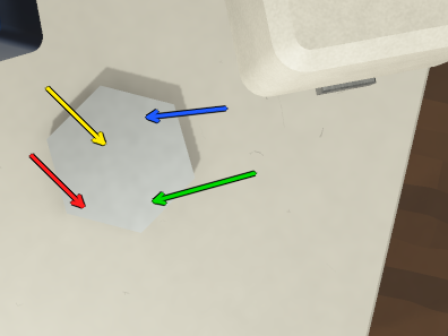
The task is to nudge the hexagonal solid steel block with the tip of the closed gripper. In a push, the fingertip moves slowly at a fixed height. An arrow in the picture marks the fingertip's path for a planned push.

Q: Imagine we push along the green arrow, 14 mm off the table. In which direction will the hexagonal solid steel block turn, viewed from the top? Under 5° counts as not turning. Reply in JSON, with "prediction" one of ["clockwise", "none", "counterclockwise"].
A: {"prediction": "clockwise"}
